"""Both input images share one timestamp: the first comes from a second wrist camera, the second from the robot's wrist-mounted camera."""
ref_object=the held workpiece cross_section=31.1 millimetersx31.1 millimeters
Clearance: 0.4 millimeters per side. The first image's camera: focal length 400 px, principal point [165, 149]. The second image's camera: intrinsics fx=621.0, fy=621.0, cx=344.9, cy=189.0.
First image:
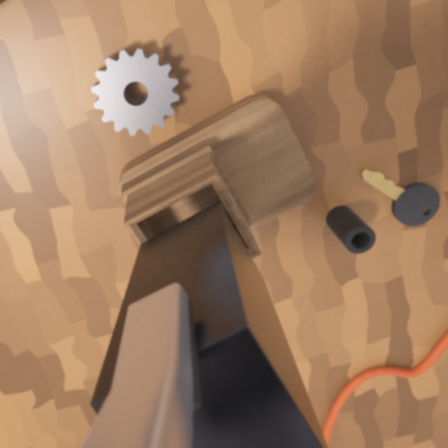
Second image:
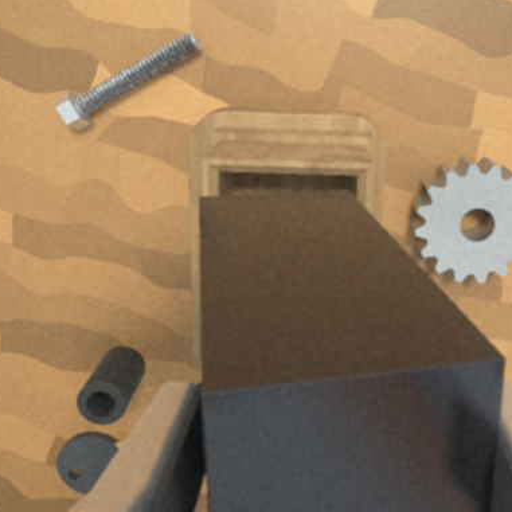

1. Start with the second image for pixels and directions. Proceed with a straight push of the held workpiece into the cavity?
No. Swing the held workpiece's rear end 11.0 degrees left, pivoting on its tip. Move the held workpiece 1.4 mm right and 0.8 mm to the near side. Then push it straight in.
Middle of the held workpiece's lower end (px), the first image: [201, 260]
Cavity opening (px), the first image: [194, 239]
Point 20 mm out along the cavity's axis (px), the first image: [200, 271]
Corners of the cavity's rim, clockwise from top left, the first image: [135, 226], [212, 185], [250, 251], [177, 288]
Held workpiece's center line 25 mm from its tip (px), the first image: [203, 297]
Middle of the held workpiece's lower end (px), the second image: [276, 262]
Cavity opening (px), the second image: [287, 242]
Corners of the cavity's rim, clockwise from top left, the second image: [216, 173], [358, 177], [352, 306], [218, 304]
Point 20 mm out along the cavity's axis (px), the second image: [281, 274]
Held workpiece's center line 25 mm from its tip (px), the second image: [293, 313]
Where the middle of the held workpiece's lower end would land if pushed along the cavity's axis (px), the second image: [280, 244]
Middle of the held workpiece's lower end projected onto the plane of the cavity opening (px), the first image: [197, 241]

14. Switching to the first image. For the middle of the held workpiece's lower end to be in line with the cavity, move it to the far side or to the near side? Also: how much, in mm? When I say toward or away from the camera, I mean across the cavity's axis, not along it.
1.3 mm to the near side

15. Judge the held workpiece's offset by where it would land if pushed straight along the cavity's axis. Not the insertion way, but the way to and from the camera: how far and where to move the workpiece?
1.3 mm closer to the camera

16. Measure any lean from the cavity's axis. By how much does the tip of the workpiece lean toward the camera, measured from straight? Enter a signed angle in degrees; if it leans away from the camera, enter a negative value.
-10.6°

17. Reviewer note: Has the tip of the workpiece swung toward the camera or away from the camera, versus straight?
The tip has swung 10.6° away from the camera.
